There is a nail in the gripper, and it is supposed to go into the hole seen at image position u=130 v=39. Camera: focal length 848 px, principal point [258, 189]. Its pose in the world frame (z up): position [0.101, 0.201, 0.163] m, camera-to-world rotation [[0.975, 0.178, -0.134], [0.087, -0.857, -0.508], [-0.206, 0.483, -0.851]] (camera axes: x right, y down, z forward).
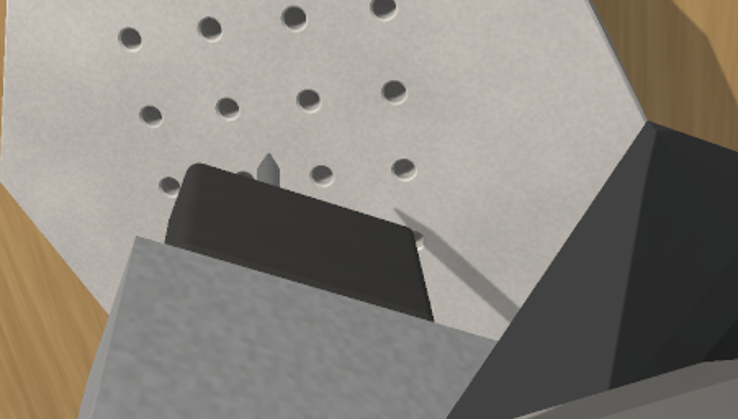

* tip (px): [268, 154]
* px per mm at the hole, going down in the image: 5.9
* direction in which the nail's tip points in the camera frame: [0.02, -0.53, 0.85]
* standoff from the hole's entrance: 18 mm
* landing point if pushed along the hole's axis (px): [290, 104]
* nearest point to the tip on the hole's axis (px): [88, 81]
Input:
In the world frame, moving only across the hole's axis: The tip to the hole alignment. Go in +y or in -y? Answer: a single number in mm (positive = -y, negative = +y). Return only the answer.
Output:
-7
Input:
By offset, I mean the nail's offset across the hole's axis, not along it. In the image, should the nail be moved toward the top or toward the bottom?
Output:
Top
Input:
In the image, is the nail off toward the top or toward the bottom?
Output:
Bottom
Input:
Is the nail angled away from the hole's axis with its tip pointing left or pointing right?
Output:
left
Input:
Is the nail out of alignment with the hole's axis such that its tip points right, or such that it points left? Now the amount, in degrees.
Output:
left, 11°
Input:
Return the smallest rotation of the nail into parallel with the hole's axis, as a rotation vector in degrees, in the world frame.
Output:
[-2, -11, 0]
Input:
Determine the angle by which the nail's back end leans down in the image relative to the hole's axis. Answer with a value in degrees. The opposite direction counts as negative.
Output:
+3
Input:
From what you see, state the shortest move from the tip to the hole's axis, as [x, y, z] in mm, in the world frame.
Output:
[-27.2, 6.5, 0.0]
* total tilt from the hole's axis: 11°
